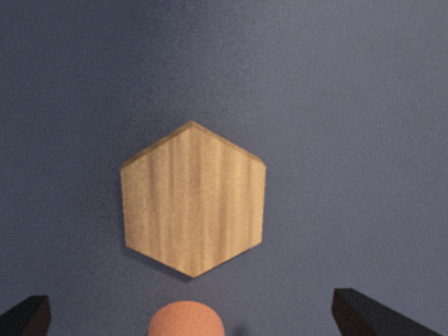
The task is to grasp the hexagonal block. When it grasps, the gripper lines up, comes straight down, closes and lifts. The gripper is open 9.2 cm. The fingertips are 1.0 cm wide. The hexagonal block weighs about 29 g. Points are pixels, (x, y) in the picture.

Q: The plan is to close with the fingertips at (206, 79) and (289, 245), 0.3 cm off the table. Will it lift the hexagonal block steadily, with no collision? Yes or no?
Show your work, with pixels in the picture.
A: Way in: clear.
The fingers overlap it by 1.1 cm from their tips.
They meet a corner or a slope.
That's too steep for friction to hold.
Answer: No
